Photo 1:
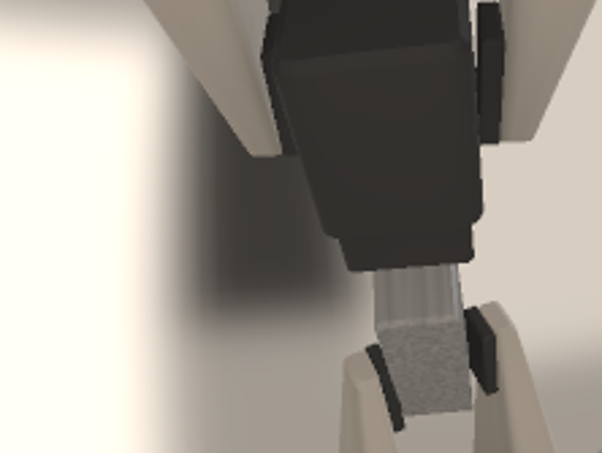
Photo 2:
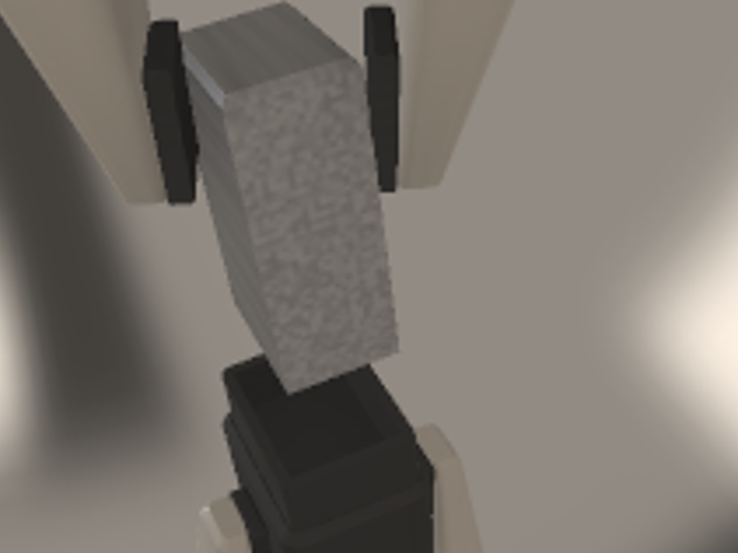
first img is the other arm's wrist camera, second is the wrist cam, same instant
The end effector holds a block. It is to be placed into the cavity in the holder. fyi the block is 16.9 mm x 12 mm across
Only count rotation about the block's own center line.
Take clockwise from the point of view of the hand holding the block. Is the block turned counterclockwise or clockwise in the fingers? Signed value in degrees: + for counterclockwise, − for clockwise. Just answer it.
+21
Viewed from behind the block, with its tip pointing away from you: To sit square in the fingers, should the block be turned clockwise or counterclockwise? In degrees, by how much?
21° clockwise
